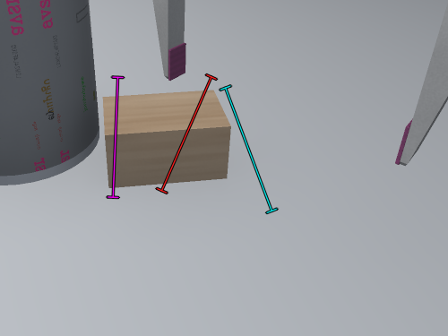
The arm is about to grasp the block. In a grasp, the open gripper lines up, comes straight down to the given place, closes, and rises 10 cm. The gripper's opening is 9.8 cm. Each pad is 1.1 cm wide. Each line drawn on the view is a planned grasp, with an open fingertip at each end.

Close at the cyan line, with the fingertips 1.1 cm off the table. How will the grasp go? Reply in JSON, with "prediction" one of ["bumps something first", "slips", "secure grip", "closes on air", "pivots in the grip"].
{"prediction": "closes on air"}
